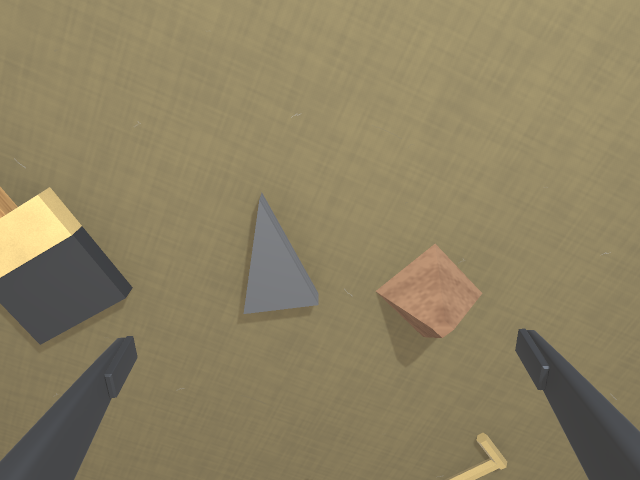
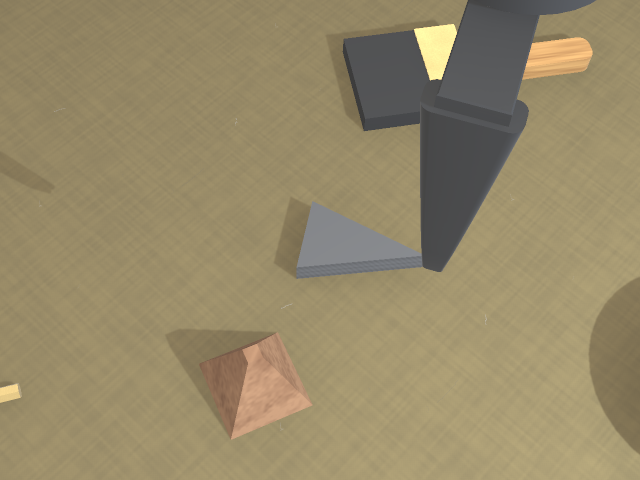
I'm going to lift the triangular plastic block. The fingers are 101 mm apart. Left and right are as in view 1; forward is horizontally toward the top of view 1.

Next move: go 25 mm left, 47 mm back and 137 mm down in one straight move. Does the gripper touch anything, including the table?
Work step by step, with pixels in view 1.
Path of the gripper's tip: [325, 342] to [277, 266]
Height above the table: 150 mm to 13 mm
Nothing is in the way.
Answer: No.
